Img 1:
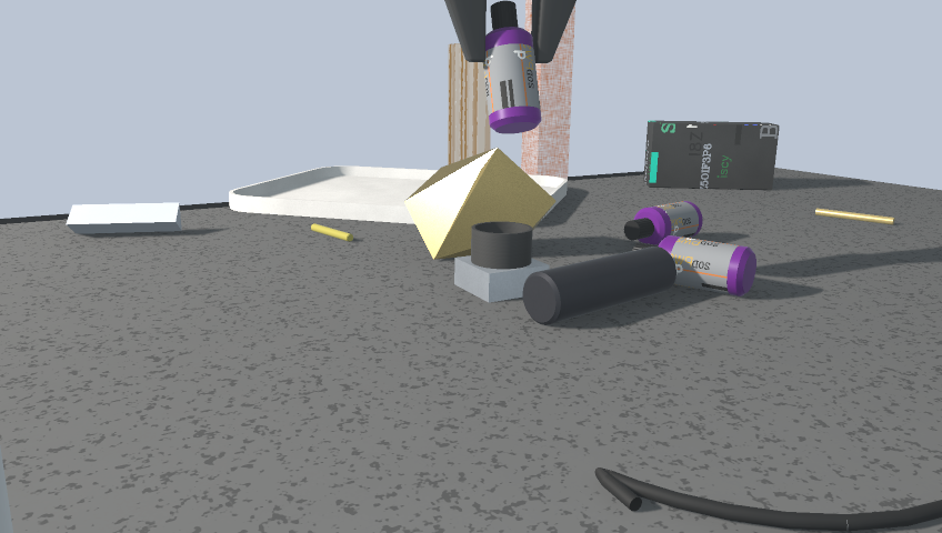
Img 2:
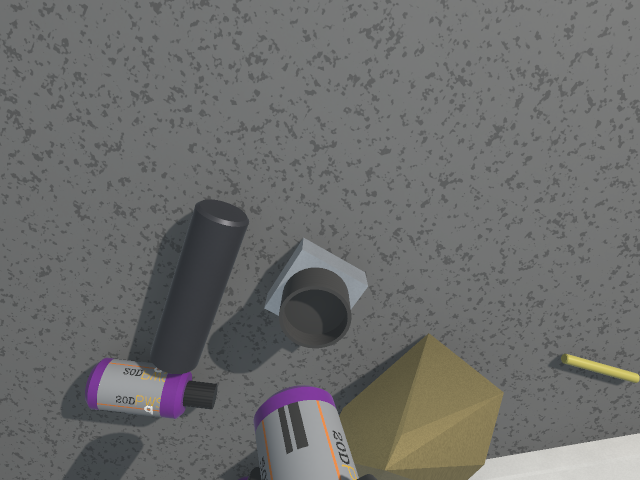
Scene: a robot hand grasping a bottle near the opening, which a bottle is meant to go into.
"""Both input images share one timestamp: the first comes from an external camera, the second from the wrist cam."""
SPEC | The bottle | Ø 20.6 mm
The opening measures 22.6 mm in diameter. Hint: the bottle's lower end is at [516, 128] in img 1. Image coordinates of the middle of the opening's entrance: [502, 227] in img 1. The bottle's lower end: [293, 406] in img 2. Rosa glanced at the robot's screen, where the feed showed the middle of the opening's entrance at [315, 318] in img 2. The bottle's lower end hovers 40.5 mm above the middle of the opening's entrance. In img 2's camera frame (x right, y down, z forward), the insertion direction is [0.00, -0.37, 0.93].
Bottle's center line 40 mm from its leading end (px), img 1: [505, 30]
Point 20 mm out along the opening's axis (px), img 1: [503, 179]
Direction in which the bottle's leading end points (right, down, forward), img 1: [0.10, 0.99, -0.08]
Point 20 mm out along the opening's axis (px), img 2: [314, 354]
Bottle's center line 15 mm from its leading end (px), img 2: [306, 464]
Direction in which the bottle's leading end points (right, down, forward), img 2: [-0.26, -0.56, 0.79]
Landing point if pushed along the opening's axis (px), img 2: [300, 318]
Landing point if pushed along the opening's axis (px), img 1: [513, 228]
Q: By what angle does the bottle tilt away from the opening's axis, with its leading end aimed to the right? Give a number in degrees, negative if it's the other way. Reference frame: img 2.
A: -15.5
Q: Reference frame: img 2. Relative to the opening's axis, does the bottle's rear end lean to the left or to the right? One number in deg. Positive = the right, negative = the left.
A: 15.5
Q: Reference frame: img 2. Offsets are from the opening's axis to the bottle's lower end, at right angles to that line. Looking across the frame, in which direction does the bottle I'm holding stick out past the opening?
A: To the left.
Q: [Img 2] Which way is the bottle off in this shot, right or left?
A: It's off to the left.
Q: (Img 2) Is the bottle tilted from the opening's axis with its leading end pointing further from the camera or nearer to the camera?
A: Nearer
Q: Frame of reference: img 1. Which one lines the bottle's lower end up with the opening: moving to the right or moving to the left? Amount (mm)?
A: Left, 4.8 mm
